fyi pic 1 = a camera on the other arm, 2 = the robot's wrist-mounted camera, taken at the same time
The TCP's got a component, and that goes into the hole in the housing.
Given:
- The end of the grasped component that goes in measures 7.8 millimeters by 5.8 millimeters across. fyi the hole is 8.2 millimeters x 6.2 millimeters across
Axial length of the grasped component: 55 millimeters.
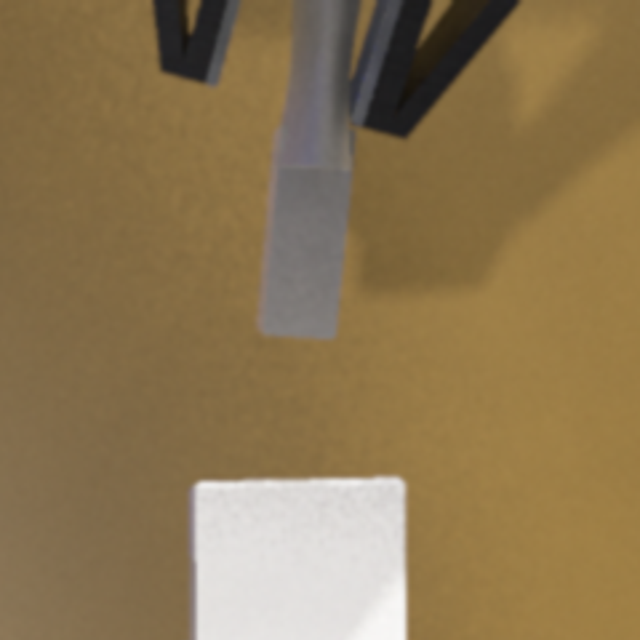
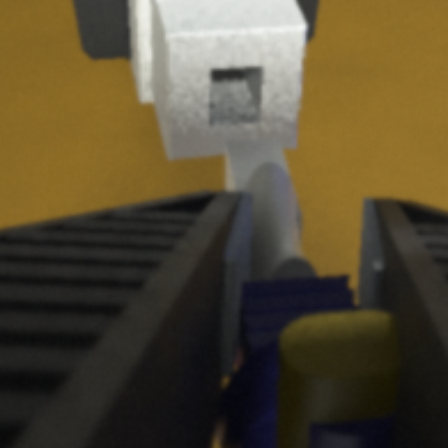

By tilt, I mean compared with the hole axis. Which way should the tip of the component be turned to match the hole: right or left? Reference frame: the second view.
Left

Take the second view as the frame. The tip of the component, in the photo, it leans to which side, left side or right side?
right

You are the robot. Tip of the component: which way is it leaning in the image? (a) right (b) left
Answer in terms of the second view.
a

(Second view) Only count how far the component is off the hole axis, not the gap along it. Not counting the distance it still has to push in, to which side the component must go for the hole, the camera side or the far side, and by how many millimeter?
To the camera side, 1.0 mm.

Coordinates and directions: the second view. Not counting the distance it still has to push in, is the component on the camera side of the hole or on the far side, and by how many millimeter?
On the far side, 1.0 mm.

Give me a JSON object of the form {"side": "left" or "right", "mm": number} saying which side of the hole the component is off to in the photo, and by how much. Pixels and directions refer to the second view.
{"side": "left", "mm": 0.9}

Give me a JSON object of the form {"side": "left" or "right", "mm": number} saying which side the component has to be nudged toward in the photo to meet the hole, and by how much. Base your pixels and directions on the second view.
{"side": "right", "mm": 0.9}

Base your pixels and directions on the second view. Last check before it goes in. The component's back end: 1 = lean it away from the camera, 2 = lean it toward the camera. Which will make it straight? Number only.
1

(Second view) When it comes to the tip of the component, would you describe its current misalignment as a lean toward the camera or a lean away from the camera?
Away
